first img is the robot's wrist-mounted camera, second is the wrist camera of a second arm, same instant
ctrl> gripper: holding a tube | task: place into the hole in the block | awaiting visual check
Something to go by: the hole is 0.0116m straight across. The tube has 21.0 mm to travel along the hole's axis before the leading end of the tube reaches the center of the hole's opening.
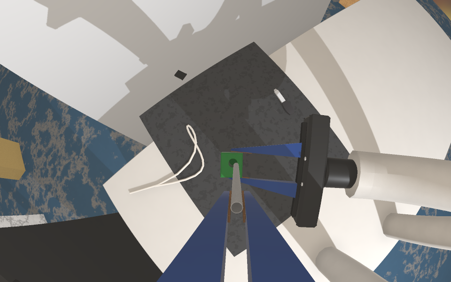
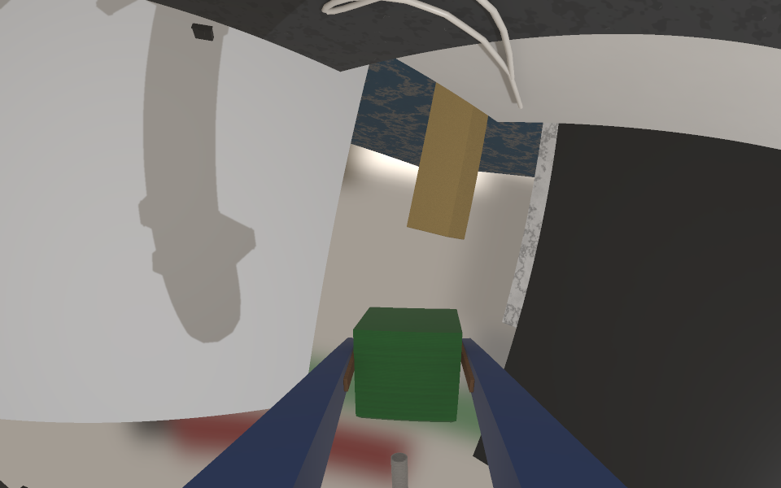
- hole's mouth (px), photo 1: (232, 163)
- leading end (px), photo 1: (236, 165)
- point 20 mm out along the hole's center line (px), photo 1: (232, 164)
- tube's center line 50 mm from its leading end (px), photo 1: (236, 173)
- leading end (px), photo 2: (399, 457)
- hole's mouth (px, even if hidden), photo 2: (399, 404)
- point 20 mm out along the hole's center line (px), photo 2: (398, 449)
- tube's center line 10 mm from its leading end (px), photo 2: (399, 477)
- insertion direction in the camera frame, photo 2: [0.00, -1.00, -0.07]
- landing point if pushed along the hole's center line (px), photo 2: (399, 409)
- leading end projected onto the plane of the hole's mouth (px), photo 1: (236, 163)
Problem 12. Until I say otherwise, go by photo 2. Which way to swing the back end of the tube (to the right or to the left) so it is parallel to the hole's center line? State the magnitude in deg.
left, 2°
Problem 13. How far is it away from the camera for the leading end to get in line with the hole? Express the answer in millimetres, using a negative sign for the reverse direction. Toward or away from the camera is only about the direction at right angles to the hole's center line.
4
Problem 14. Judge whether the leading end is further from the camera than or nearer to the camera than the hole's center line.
nearer
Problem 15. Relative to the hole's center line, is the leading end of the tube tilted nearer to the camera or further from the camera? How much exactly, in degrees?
0°
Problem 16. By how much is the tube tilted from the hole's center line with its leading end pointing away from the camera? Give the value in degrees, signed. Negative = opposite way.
0
